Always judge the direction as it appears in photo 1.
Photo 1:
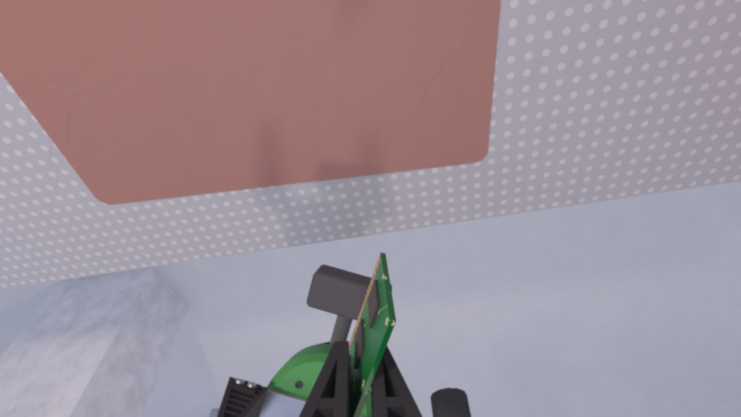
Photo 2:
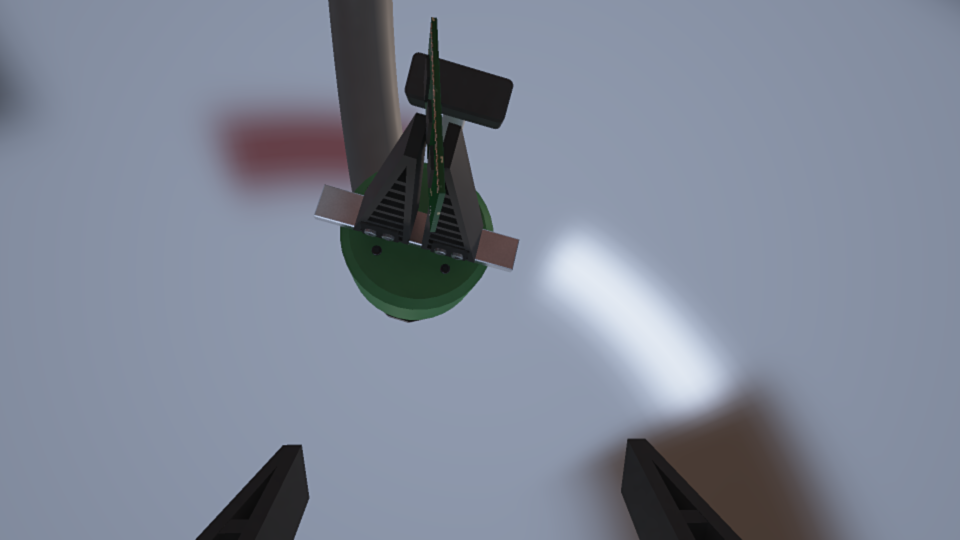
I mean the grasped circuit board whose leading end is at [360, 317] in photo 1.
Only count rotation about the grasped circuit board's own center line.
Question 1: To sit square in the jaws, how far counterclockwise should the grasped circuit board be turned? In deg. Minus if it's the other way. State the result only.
+17

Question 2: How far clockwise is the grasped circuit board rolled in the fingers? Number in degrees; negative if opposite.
+17

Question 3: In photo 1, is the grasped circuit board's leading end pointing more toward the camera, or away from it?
away

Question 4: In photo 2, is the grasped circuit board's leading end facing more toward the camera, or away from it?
toward
